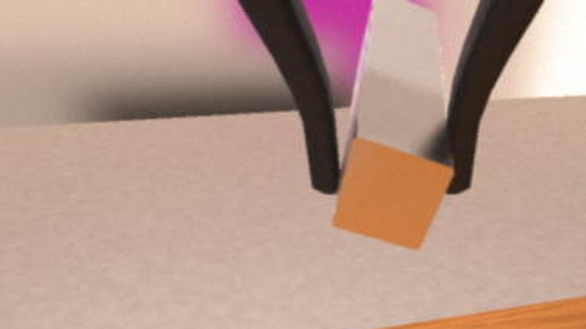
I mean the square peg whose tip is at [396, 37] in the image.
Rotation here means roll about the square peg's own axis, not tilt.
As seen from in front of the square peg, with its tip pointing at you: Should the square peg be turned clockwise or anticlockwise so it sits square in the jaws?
Clockwise
